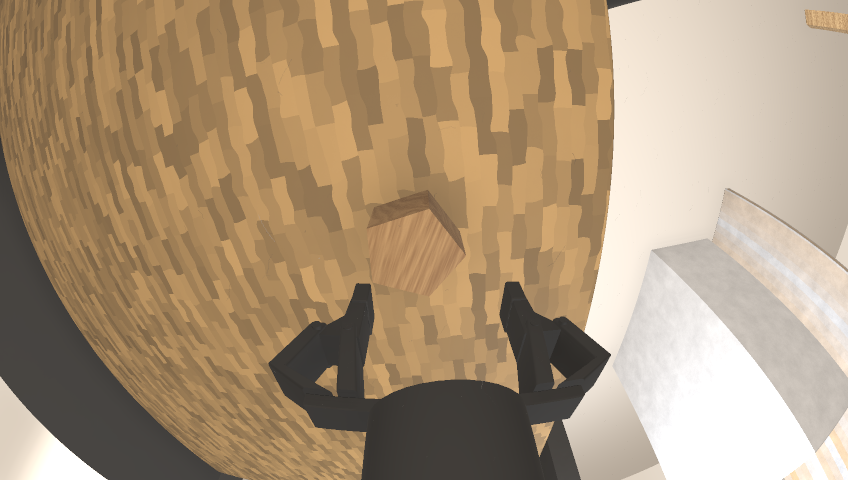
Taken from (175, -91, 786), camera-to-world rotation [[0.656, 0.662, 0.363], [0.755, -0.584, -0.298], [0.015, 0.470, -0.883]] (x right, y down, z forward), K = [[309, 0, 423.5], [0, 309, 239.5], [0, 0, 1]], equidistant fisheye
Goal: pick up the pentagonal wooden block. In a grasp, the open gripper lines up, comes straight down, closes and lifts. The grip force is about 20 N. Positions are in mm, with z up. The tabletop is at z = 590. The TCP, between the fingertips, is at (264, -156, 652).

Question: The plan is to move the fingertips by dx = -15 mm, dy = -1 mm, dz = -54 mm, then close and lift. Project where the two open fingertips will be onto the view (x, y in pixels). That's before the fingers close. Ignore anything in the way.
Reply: (366, 238) and (471, 237)

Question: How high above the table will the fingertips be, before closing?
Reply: 8 mm

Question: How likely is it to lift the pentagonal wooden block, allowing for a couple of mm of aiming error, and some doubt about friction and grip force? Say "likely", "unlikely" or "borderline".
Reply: likely

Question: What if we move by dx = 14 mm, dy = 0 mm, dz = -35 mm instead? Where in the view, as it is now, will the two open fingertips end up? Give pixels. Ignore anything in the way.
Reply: (394, 280) and (501, 278)
